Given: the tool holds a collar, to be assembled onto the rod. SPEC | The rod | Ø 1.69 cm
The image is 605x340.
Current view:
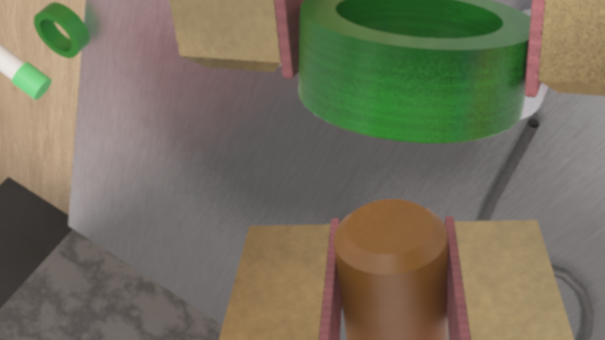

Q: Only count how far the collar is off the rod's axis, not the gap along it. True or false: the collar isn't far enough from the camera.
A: True
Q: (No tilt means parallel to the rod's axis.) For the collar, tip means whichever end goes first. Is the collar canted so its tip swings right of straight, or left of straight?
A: Left
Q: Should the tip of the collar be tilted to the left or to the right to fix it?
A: The tip should be tilted to the right.
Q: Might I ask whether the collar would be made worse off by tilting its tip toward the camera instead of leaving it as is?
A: Yes
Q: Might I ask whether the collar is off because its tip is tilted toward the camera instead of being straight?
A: Yes
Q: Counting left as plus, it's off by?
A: -3.6 mm
